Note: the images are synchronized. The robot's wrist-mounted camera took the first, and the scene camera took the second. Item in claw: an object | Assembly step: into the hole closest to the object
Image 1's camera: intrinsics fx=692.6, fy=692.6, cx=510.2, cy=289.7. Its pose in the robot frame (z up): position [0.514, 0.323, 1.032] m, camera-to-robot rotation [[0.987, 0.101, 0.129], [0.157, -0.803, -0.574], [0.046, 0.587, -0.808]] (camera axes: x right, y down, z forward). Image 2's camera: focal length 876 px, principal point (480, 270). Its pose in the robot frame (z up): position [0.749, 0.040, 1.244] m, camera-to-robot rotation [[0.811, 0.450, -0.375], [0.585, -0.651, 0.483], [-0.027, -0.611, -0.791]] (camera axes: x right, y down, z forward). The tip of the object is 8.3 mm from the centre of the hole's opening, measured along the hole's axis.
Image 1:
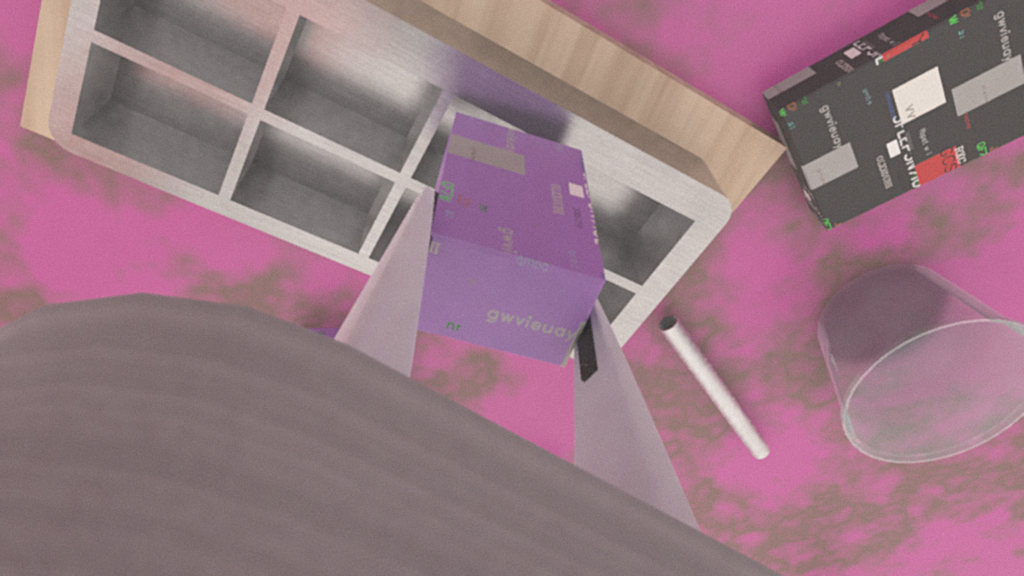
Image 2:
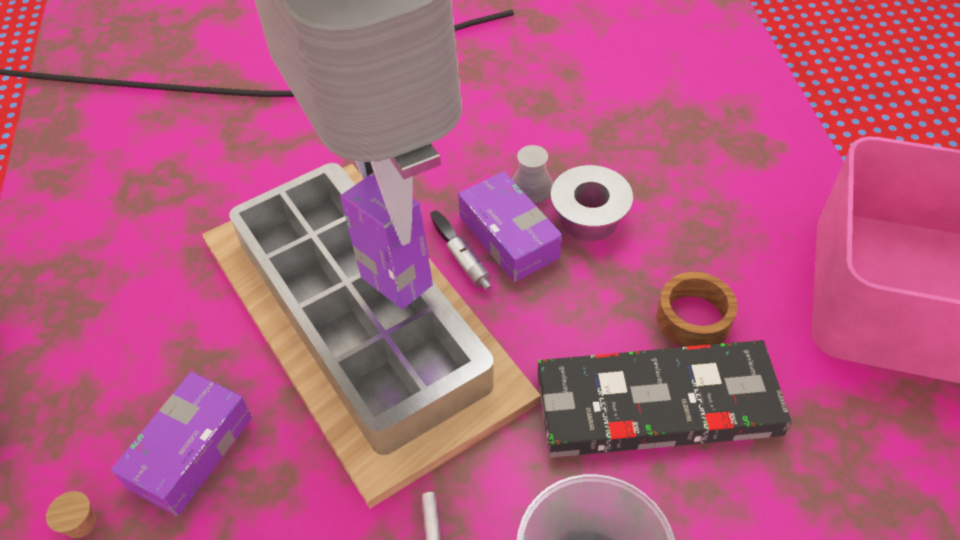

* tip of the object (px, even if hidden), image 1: (506, 168)
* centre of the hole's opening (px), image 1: (494, 169)
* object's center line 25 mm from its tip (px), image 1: (505, 211)
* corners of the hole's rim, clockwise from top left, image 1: (454, 95), (578, 159), (529, 233), (410, 178)
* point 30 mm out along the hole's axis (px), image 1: (497, 222)
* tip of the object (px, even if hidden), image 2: (396, 282)
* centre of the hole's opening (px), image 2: (389, 294)
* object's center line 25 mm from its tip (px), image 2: (390, 251)
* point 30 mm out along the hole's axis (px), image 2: (383, 260)
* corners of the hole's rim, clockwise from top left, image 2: (350, 282), (393, 260), (429, 306), (385, 330)
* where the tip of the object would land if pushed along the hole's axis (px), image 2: (398, 290)
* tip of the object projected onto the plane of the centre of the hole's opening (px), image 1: (505, 155)
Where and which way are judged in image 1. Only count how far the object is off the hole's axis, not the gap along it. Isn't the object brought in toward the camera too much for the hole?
Yes
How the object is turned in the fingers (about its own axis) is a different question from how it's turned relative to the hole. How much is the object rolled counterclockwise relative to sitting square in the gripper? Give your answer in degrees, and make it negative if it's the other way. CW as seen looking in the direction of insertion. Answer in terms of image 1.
19
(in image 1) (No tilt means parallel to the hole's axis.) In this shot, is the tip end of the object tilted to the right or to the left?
It's tilted to the right.
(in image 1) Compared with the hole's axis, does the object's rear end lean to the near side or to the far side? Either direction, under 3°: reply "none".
none
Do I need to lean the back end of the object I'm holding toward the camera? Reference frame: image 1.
No.
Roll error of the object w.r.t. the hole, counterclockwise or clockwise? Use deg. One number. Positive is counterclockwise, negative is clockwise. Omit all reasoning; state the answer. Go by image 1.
12
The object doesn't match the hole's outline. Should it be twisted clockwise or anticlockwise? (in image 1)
clockwise
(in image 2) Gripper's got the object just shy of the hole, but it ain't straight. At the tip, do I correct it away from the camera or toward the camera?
Away
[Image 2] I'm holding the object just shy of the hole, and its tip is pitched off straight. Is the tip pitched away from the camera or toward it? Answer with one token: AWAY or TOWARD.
TOWARD
